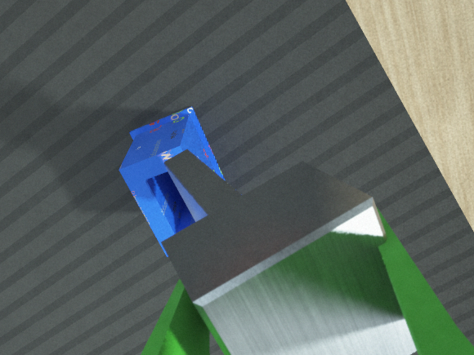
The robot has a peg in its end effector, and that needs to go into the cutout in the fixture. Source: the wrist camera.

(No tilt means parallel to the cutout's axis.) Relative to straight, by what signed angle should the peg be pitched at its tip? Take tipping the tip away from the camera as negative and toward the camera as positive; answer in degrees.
+14°

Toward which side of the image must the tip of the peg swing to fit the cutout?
Right

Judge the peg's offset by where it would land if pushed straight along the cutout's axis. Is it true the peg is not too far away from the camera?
Yes

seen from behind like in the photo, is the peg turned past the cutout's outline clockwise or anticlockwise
anticlockwise

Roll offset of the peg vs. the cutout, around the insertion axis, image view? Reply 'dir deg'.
ccw 2

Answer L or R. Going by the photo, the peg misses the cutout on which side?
R
